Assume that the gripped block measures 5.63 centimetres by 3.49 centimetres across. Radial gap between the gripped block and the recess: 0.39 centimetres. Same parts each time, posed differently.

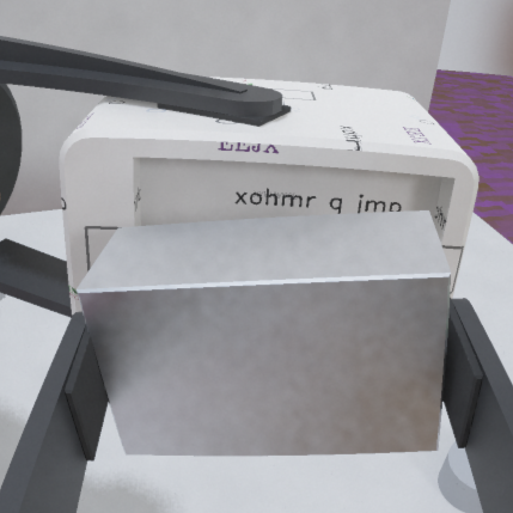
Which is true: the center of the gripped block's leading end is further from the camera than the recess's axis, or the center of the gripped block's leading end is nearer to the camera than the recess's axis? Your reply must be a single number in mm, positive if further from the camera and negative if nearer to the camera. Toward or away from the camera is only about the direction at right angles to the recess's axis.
0.7
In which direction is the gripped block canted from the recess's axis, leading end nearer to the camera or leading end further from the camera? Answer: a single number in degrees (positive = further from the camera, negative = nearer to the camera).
1
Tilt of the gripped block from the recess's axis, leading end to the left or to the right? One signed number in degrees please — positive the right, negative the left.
6
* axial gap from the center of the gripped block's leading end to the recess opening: 14.4 mm

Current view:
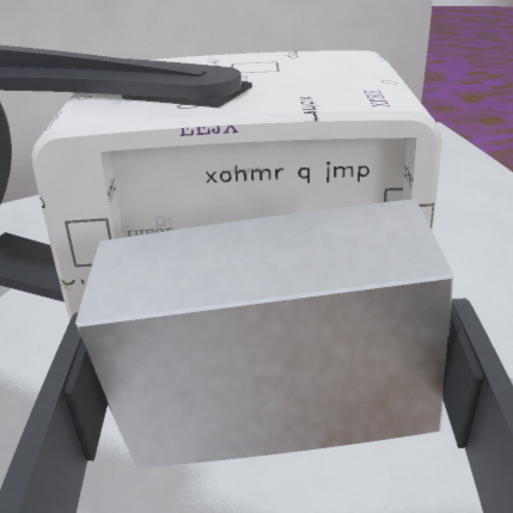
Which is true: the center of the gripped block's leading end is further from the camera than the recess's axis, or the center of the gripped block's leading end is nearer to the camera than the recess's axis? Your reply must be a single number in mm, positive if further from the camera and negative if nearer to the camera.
1.7
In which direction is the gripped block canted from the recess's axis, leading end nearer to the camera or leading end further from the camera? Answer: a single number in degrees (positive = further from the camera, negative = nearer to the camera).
-1
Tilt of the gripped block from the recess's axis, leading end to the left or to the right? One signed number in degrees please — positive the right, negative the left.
-1
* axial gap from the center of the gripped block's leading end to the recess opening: 20.9 mm

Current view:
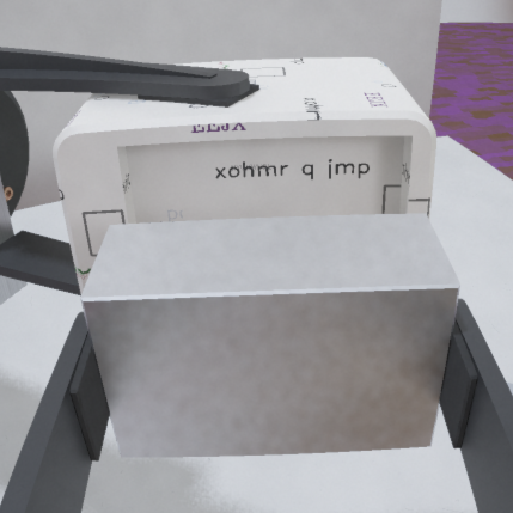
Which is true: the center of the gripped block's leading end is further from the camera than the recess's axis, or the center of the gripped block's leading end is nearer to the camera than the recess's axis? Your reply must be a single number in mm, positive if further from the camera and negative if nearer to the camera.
0.0
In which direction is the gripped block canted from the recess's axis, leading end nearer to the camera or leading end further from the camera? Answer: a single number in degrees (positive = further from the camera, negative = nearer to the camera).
0
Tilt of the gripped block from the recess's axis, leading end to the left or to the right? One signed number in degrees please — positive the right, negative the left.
0
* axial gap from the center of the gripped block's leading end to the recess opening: 29.5 mm

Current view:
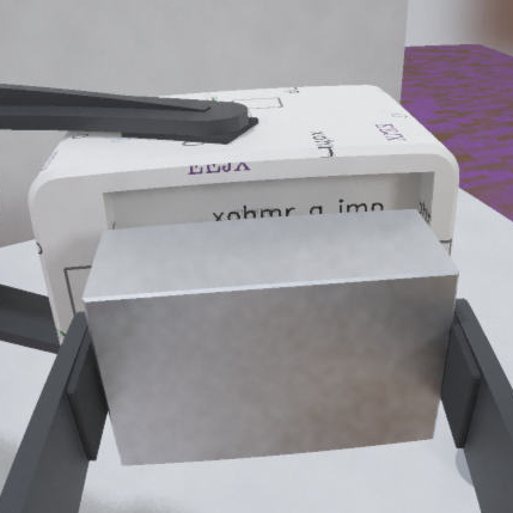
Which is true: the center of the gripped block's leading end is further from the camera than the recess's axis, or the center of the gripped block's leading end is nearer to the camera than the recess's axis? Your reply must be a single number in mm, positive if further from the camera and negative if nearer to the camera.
-1.0
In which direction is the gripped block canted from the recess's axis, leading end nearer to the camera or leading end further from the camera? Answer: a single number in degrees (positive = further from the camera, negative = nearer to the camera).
0
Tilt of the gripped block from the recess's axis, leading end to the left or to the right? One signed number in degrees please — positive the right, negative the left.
0
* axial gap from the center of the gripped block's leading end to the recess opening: 9.7 mm

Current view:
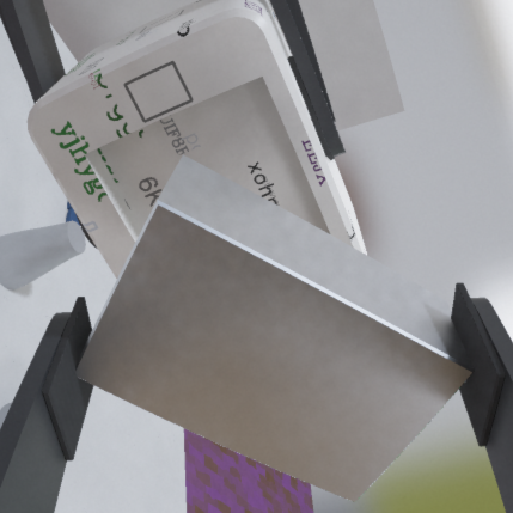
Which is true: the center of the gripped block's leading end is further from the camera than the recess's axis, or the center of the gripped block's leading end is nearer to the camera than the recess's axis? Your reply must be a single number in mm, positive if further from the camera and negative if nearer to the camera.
-2.2
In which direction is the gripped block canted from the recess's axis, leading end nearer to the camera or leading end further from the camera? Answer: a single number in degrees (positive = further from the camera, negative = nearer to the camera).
6
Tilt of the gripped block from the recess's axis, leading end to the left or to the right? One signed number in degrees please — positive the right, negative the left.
3
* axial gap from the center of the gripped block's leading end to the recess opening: 30.3 mm
